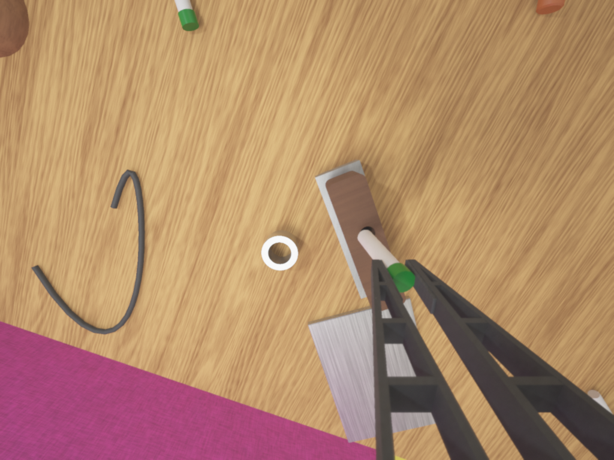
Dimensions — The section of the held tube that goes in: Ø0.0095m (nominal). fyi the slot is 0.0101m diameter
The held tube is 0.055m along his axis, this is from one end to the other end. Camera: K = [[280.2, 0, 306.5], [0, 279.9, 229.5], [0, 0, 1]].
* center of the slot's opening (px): [367, 233]
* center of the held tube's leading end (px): [364, 236]
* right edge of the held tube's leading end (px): [370, 235]
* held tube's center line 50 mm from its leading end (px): [398, 276]
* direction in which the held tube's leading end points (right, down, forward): [-0.13, -0.36, 0.92]
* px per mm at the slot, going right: 1.5
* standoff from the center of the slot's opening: 6 mm
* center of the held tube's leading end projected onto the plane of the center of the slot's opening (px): [362, 233]
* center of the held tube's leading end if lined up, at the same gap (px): [369, 236]
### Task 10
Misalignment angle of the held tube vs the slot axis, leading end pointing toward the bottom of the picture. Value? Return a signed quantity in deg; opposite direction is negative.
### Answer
-6
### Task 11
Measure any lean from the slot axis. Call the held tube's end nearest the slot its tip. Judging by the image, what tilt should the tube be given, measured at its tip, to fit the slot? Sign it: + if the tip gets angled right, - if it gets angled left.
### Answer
8°
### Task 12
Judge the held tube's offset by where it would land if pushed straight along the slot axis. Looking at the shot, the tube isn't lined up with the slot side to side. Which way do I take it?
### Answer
Right
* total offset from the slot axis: 3 mm
